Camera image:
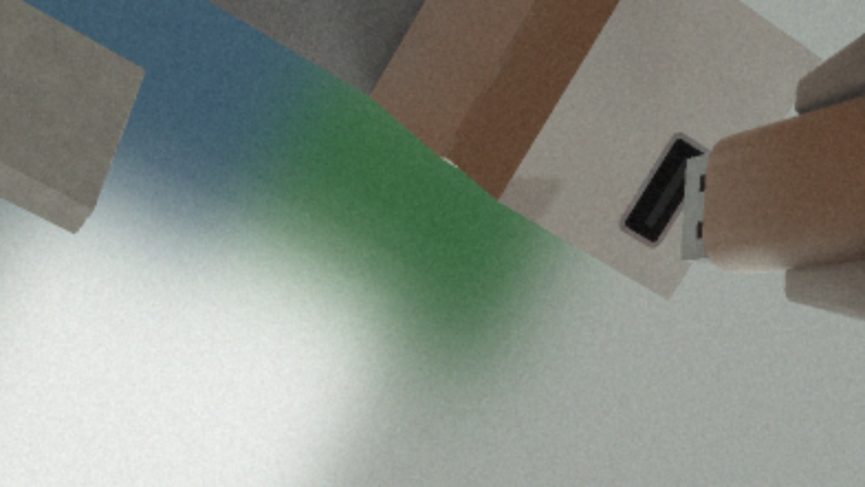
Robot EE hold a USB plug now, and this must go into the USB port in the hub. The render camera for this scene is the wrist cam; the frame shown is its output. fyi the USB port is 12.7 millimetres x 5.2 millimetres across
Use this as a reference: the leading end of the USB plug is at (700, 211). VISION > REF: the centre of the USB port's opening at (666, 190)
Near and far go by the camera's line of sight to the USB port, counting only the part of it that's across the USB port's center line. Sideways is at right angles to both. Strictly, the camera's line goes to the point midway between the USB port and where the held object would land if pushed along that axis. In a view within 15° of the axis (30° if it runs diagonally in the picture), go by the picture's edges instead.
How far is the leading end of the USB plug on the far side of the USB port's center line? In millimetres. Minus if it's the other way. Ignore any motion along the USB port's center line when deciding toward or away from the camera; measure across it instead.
0

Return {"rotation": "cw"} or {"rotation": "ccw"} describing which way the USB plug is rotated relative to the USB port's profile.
{"rotation": "ccw"}

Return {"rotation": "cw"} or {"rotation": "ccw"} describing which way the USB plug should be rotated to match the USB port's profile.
{"rotation": "cw"}

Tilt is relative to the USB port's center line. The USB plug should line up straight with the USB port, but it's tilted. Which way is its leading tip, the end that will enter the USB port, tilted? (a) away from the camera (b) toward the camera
a

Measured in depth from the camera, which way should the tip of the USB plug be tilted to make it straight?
Toward the camera

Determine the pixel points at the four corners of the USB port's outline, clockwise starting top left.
(677, 136), (709, 156), (654, 243), (622, 224)

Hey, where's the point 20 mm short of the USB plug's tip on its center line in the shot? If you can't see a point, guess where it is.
(774, 198)

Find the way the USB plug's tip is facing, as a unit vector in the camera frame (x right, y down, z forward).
[-0.25, -0.01, 0.97]

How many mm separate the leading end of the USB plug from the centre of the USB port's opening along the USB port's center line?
11 mm

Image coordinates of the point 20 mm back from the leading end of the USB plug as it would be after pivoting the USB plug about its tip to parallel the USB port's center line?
(778, 258)

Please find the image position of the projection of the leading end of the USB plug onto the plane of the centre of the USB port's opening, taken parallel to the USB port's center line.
(664, 189)

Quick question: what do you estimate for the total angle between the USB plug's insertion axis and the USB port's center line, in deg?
18
